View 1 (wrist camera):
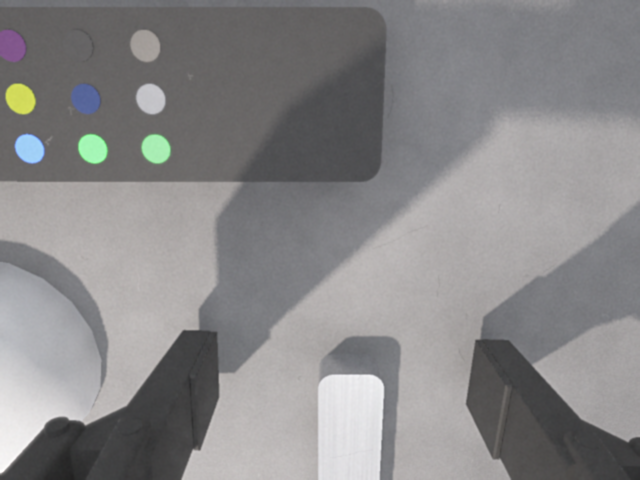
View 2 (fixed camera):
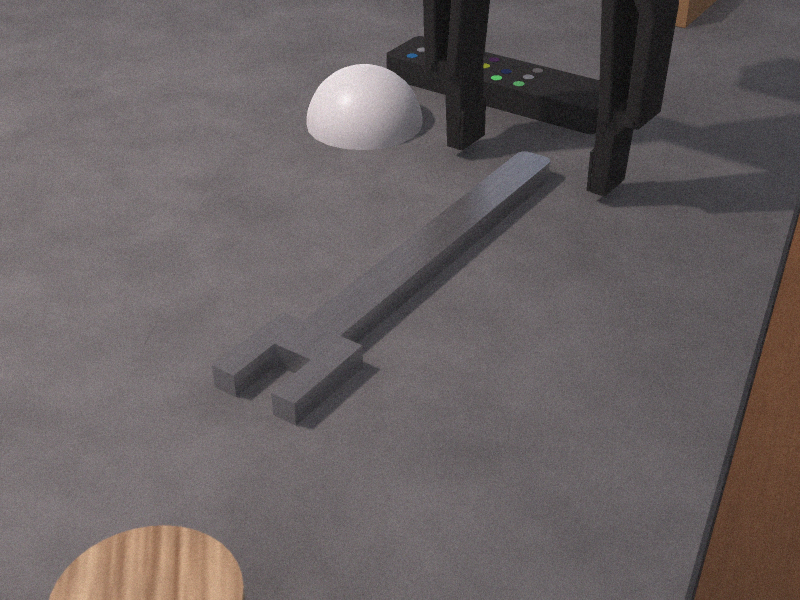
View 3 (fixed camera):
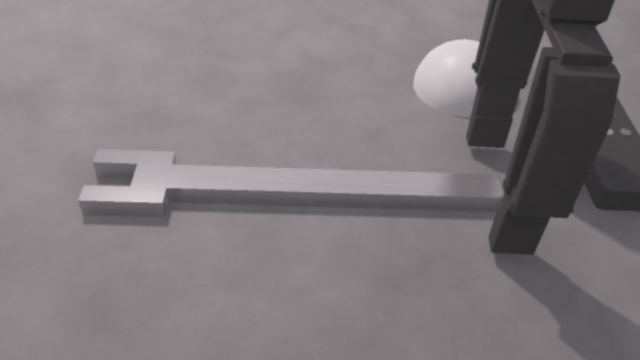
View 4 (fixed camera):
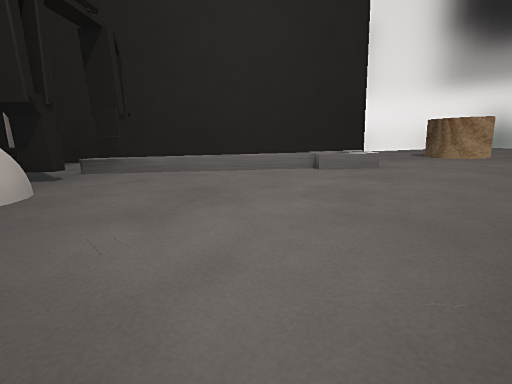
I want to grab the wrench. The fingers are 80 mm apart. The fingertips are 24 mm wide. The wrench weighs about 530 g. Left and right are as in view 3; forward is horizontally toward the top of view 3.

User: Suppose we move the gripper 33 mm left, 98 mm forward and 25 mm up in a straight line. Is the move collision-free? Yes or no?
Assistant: No
